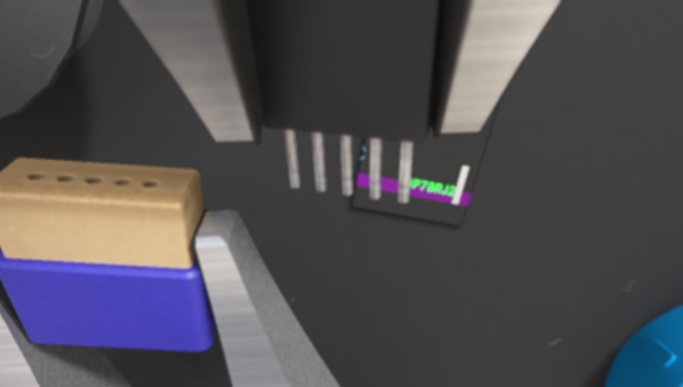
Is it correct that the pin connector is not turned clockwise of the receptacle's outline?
No
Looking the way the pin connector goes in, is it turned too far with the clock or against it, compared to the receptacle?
With it
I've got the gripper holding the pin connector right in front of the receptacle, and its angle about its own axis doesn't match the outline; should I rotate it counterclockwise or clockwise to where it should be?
Rotate it 18° counterclockwise.
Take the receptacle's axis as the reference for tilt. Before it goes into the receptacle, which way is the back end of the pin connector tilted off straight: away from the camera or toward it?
The back end is tilted 2° toward the camera.
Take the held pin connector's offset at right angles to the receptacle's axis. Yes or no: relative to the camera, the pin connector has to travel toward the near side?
No
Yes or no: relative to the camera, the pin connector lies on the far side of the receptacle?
No
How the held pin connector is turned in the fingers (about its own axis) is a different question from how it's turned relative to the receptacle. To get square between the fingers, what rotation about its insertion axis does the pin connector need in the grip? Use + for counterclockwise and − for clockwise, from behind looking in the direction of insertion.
18°
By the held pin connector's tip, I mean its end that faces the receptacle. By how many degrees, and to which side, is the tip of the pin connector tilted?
7° to the right
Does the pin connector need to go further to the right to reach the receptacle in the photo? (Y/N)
N
